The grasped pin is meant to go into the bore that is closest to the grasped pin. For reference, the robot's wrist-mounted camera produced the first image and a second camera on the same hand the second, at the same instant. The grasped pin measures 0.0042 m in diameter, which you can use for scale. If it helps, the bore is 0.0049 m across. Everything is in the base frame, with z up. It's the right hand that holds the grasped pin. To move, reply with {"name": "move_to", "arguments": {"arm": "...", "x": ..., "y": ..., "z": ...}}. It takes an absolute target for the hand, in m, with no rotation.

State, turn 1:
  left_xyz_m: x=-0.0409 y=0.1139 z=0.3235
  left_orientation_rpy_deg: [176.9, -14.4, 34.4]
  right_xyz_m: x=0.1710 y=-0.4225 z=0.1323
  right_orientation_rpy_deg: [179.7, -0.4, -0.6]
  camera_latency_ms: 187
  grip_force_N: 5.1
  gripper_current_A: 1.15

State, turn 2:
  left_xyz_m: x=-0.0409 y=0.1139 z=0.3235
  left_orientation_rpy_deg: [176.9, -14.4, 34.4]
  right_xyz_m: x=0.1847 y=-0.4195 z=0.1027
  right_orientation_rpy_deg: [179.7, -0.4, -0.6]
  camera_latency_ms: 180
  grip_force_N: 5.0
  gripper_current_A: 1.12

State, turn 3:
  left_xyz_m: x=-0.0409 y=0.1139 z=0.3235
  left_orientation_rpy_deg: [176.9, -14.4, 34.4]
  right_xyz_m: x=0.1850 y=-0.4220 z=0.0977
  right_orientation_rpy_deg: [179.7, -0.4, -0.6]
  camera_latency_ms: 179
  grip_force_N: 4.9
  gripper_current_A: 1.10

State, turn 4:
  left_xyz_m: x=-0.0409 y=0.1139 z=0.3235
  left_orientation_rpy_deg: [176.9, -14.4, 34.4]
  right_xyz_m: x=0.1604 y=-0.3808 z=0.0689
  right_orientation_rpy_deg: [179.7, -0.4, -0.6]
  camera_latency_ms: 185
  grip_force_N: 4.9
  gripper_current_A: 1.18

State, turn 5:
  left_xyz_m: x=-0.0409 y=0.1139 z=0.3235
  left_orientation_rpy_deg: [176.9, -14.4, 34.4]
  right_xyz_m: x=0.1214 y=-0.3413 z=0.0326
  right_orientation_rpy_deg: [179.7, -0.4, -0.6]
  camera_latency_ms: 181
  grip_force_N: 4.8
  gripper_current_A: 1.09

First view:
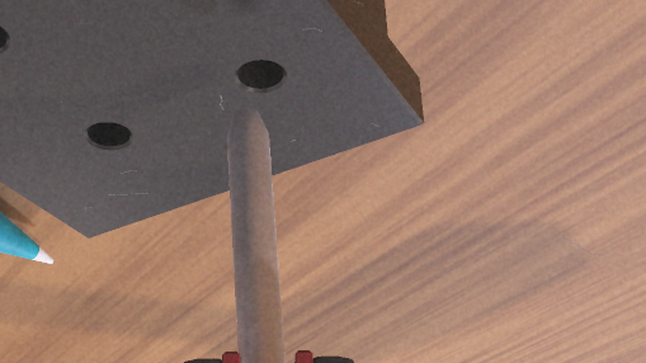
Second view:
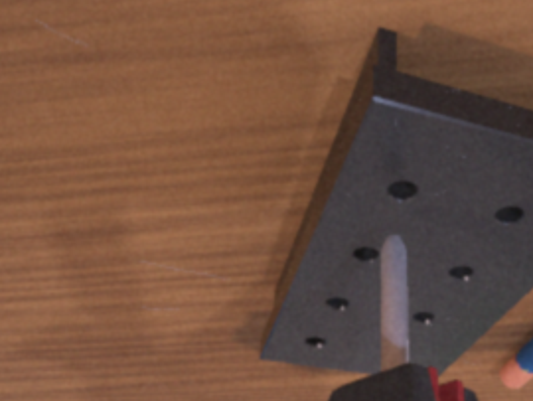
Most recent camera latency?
181 ms

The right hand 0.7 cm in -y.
{"name": "move_to", "arguments": {"arm": "right", "x": 0.1214, "y": -0.3483, "z": 0.0326}}

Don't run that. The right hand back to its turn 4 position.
{"name": "move_to", "arguments": {"arm": "right", "x": 0.1604, "y": -0.3808, "z": 0.0689}}

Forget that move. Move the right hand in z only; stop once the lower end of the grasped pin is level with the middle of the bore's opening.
{"name": "move_to", "arguments": {"arm": "right", "x": 0.1214, "y": -0.3413, "z": 0.0253}}
